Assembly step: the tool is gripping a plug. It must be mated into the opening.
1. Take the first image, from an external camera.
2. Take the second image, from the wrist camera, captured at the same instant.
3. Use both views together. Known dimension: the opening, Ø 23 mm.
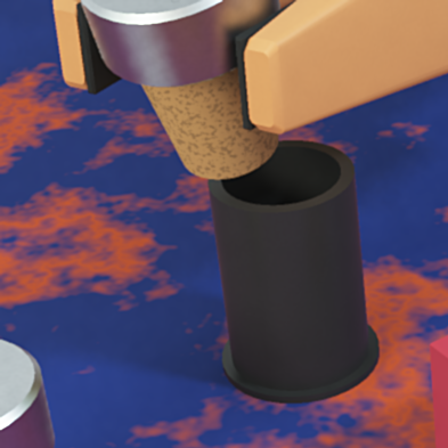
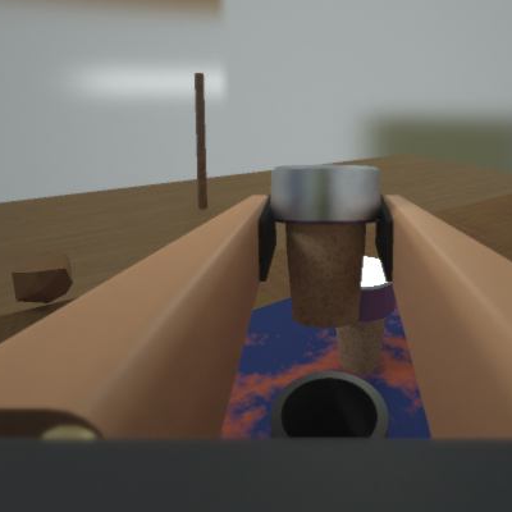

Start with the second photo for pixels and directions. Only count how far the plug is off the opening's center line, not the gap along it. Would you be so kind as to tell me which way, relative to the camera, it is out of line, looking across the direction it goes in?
Away from the camera
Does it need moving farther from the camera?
No.
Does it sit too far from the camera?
Yes.
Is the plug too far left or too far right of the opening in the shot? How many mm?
Left, 0.9 mm
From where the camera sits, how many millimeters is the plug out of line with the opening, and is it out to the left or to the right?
0.9 mm, to the left
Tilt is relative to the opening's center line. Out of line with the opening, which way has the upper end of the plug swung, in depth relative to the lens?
Away from the lens
